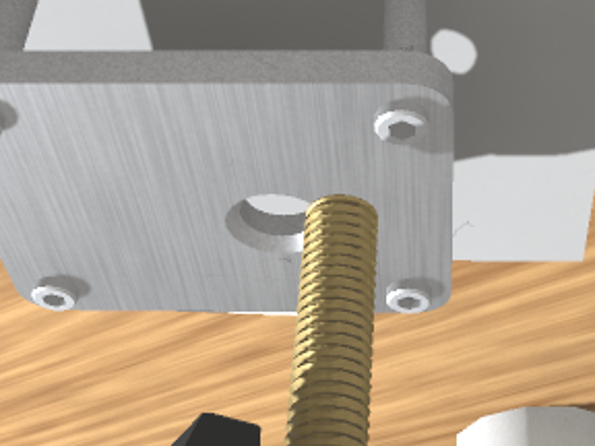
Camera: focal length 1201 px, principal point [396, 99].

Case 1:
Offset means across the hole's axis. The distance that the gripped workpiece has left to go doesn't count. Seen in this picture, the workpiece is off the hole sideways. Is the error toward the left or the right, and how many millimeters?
Toward the right, 7.2 mm
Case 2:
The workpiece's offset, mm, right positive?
7.2 mm
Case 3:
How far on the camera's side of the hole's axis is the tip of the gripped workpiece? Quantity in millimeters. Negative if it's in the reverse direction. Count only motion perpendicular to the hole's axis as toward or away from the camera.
15.5
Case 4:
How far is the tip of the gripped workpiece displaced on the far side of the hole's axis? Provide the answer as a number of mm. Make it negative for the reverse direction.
-15.5
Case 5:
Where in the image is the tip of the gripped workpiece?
[342, 214]
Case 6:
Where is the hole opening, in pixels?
[277, 224]
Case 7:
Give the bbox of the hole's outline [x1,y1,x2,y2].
[238, 202, 315, 246]
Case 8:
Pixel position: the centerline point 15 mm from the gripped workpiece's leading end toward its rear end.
[333, 338]
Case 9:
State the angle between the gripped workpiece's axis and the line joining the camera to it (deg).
55
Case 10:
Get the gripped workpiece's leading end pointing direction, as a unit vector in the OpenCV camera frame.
[0.03, -0.76, 0.65]
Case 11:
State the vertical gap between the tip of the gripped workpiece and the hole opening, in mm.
8.5
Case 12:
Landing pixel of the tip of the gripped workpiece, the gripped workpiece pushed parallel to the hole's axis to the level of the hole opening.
[346, 151]
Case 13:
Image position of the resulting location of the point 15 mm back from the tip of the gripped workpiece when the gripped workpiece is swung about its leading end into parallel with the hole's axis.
[333, 338]
